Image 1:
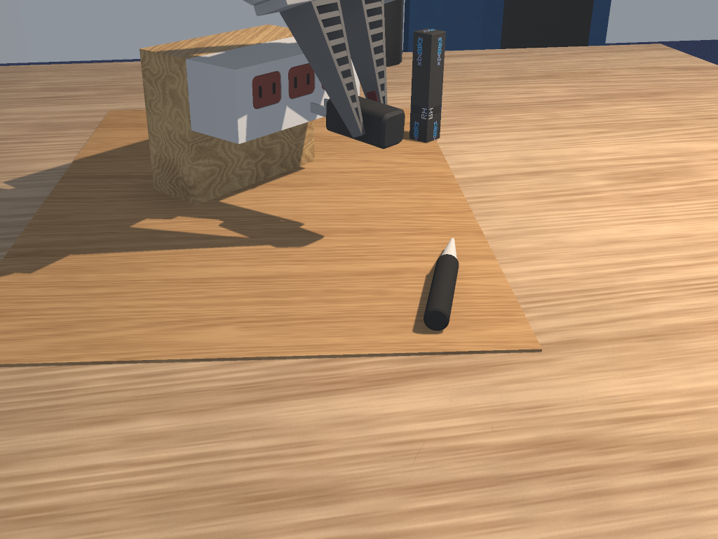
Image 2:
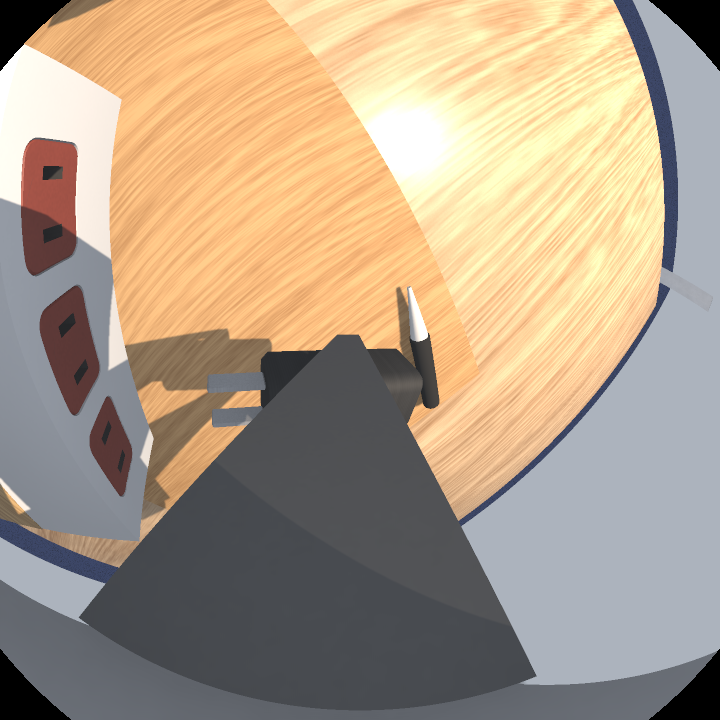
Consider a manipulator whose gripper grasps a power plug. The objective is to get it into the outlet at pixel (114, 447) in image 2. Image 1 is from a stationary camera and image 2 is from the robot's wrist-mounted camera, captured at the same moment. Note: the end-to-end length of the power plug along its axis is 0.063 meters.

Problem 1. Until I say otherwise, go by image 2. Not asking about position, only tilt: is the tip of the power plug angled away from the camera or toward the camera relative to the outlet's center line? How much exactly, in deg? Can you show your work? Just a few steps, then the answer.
Tip at (209, 401)
50 mm back along its center line: (369, 389)
If it were straight, that would be at (373, 391)
The difference has a component of 3.8 px away from the camera
At about 1.3 px/mm, that's 3.8 / 1.3 = 2.9 mm
Its tail end leans asin(2.9 / 50) = 3° that way, so its tip points toward the camera
Final answer: Toward, 3 deg

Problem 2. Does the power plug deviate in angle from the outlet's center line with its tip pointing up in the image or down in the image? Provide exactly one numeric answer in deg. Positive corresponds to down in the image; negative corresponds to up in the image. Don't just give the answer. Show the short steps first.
Tip at (209, 401)
50 mm back along its center line: (369, 389)
If it were straight, that would be at (373, 391)
The difference has a component of 2.4 px up in the image
At about 3.07 px/mm, that's 2.4 / 3.07 = 0.8 mm
Its tail end leans asin(0.8 / 50) = 1° that way, so its tip points down in the image
Final answer: 1

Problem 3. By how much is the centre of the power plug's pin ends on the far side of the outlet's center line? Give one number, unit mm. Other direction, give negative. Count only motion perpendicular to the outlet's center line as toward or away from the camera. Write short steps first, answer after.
Image 2: tip at (209, 401), outlet at (114, 447)
Image 1: tip at (317, 105), outlet at (267, 90)
Let g be the gap along the axis, d the offset away from image 2's camera, and s the offset downward in image 2
s ≈ -12.7 mm
In image 2 it looks 27.7 mm out along the axis: 0.89 g + 0.46 d + 0.03 s = 27.7
In image 1 it looks 2.1 mm across the axis (down is positive): 0.91 d - 0.42 s = 2.1
Solving: g = 33.4 mm, d = -3.6 mm
Final answer: -3.6

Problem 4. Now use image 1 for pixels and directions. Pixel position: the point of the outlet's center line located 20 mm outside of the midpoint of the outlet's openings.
(289, 95)

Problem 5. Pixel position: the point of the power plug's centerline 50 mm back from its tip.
(377, 124)

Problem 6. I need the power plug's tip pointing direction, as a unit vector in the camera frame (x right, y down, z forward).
[-0.76, -0.34, 0.55]

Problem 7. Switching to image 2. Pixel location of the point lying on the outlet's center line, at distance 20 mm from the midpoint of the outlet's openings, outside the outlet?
(171, 447)

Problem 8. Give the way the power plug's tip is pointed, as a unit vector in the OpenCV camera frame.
[-0.90, 0.04, -0.44]

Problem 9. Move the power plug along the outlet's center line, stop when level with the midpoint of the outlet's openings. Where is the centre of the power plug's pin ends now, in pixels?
(106, 404)

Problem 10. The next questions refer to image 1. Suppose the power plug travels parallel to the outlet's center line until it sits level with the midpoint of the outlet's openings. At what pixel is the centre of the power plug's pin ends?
(279, 96)
